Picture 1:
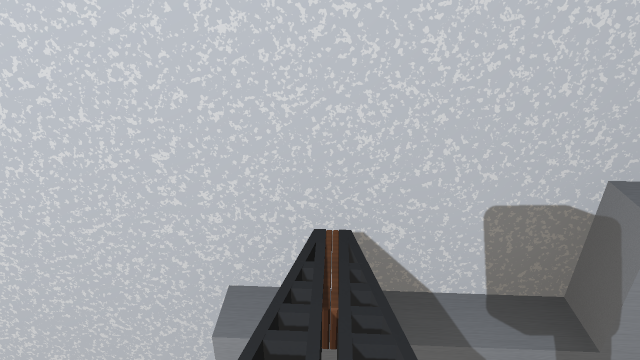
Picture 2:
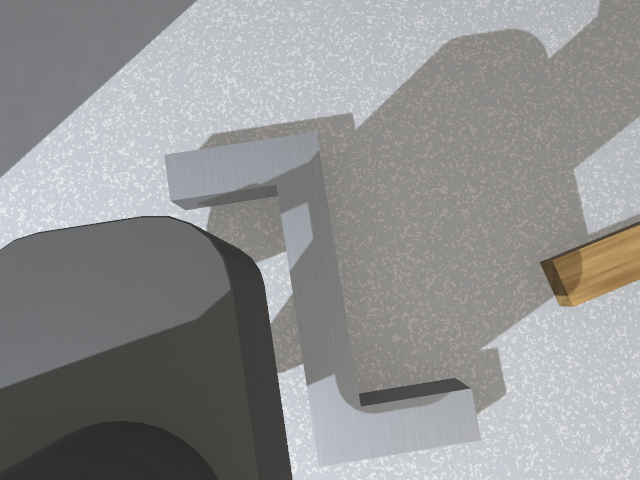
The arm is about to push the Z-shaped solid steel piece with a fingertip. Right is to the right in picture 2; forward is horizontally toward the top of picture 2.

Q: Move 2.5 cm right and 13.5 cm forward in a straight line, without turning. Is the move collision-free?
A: No
